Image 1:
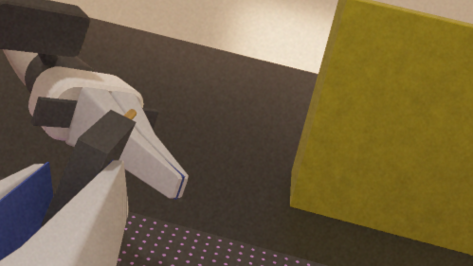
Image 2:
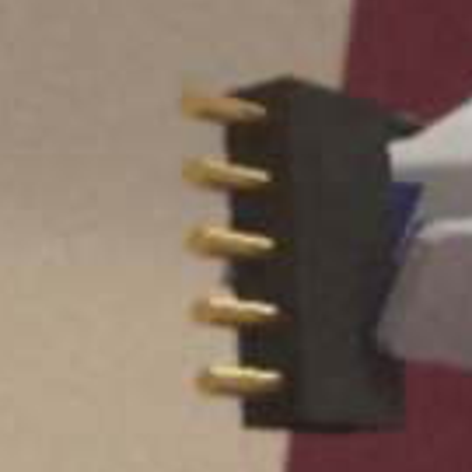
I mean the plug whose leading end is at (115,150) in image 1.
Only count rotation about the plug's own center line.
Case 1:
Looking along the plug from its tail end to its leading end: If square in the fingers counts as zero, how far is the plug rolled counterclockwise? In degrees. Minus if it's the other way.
-30
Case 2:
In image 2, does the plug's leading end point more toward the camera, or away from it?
Toward
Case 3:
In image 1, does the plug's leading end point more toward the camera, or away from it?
Away
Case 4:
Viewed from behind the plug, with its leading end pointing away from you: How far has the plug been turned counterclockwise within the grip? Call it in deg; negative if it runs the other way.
-30
